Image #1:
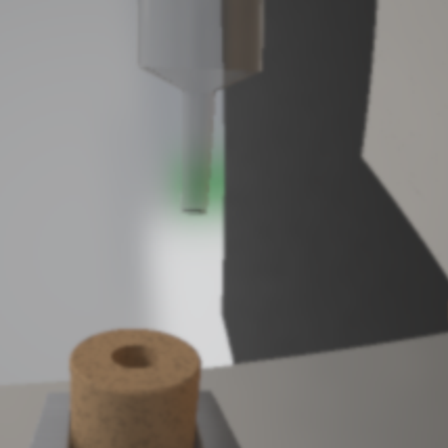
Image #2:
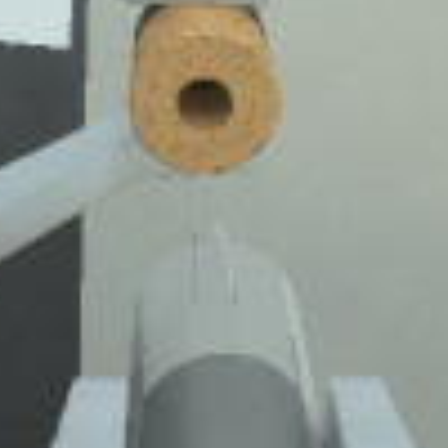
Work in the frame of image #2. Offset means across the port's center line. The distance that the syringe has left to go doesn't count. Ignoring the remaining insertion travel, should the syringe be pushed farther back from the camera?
No.
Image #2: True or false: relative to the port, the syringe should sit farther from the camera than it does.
False
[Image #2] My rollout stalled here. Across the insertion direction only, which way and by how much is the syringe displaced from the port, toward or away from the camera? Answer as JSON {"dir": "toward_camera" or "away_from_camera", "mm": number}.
{"dir": "away_from_camera", "mm": 7}
